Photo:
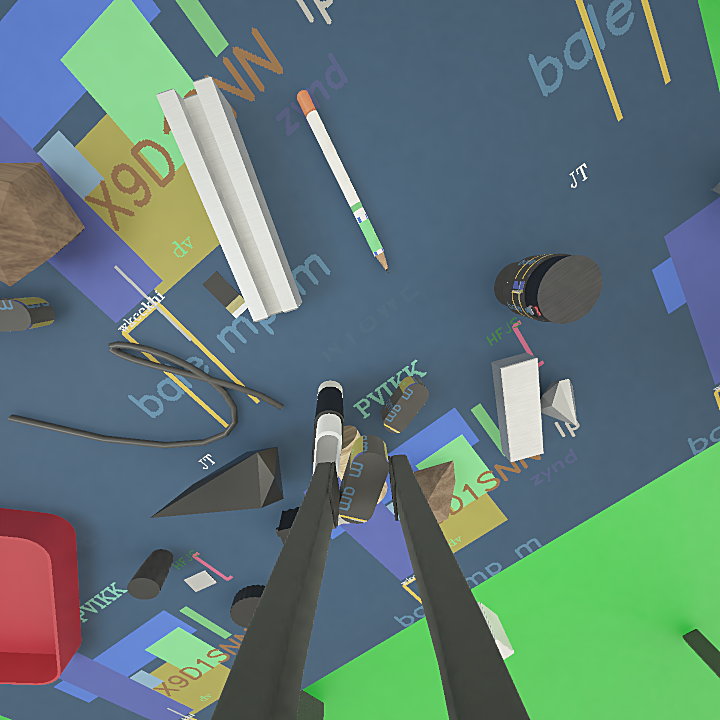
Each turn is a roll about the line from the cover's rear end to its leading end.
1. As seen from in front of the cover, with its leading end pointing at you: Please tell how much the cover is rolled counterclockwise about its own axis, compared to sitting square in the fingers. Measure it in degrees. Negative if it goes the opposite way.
22
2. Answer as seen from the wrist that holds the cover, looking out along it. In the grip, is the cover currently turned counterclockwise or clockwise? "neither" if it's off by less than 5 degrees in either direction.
clockwise
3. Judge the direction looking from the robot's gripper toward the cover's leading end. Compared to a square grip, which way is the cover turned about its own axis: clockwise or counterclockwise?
clockwise
